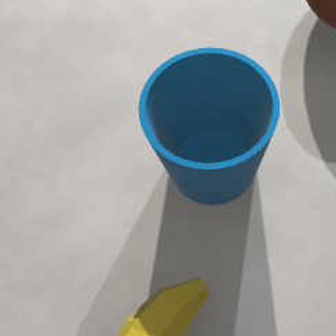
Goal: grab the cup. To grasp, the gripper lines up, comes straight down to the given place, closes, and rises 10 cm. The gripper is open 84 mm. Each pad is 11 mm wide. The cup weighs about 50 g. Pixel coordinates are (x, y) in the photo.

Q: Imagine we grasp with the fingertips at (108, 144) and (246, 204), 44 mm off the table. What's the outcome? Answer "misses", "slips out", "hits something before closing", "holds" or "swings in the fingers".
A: slips out
